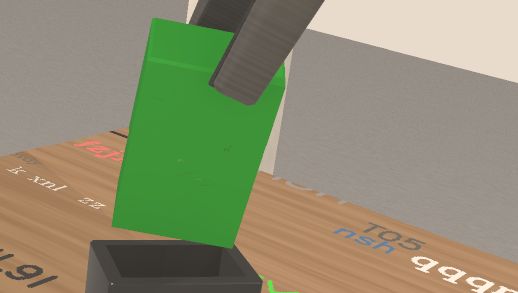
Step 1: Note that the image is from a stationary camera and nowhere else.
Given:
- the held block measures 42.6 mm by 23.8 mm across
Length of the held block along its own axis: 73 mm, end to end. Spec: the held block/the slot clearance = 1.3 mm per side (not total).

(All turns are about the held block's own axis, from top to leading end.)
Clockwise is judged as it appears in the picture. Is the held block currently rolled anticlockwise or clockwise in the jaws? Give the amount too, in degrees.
clockwise, 16°
